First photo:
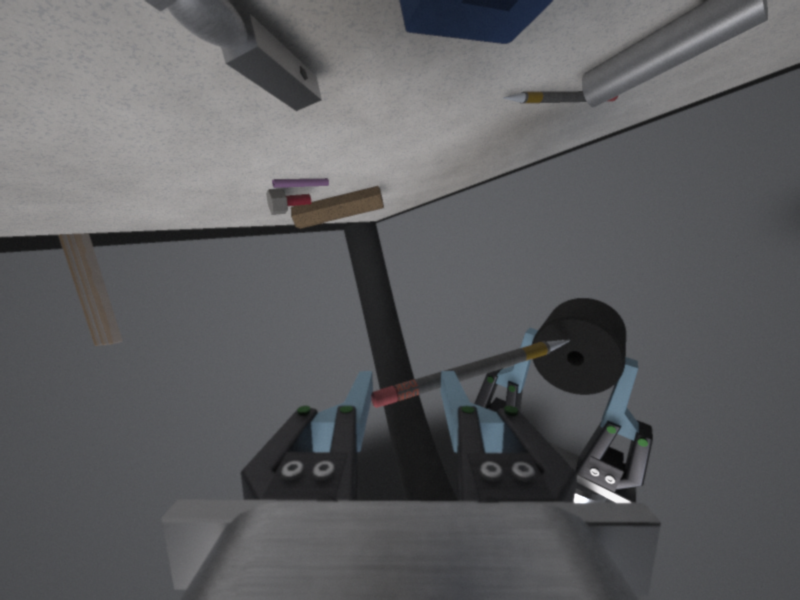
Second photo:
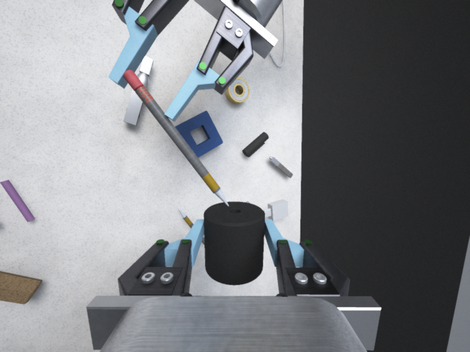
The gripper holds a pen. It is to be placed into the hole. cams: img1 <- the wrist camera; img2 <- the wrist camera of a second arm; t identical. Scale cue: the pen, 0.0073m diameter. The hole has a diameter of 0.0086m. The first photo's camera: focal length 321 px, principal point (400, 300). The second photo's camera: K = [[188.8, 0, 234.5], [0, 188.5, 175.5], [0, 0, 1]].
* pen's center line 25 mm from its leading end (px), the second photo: (211, 183)
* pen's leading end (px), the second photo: (228, 206)
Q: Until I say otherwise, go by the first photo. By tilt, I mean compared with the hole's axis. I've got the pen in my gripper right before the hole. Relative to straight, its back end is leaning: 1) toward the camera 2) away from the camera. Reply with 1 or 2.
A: 2
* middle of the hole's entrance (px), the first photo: (575, 358)
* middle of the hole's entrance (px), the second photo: (235, 210)
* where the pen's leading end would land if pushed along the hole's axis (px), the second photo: (228, 206)
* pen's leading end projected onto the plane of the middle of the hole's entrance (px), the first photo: (569, 340)
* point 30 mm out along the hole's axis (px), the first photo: (567, 381)
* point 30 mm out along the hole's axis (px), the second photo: (235, 173)
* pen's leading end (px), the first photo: (569, 340)
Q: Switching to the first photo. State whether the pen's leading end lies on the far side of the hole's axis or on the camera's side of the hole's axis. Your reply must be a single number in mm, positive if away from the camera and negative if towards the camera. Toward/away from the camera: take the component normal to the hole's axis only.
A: -9.3
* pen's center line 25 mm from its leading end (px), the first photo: (534, 350)
